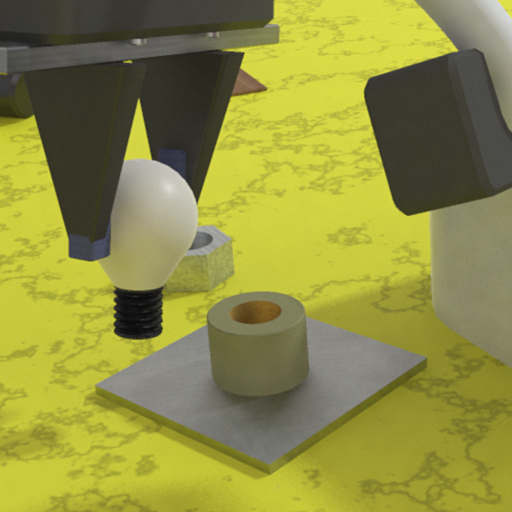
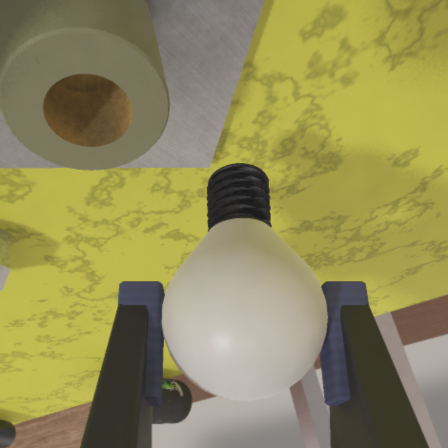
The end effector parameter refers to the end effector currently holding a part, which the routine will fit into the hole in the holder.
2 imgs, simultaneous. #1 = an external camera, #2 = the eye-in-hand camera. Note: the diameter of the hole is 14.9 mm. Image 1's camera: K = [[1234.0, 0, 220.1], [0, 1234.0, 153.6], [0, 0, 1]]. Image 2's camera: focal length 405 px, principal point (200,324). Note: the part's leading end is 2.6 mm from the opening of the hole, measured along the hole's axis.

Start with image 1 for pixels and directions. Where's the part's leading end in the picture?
(138,332)
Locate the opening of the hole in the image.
(255,312)
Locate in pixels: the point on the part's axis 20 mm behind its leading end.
(138,262)
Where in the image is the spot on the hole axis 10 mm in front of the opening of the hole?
(253,280)
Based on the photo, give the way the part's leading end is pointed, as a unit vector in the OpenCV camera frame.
[-0.02, 0.99, 0.17]
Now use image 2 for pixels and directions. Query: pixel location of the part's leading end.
(237,183)
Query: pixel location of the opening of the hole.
(89,113)
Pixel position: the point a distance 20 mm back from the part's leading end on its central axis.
(240,262)
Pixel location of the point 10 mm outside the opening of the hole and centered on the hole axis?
(95,159)
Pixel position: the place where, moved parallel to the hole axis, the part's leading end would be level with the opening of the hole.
(235,173)
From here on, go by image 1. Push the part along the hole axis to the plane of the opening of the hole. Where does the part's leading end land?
(139,340)
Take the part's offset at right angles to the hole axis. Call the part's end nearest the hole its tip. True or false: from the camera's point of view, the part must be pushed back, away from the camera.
True
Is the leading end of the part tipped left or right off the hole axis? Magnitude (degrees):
7 degrees left
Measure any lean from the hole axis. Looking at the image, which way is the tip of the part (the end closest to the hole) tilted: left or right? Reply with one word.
left
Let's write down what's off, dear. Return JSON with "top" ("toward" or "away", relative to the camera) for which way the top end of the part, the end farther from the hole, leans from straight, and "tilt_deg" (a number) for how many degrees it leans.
{"top": "away", "tilt_deg": 9}
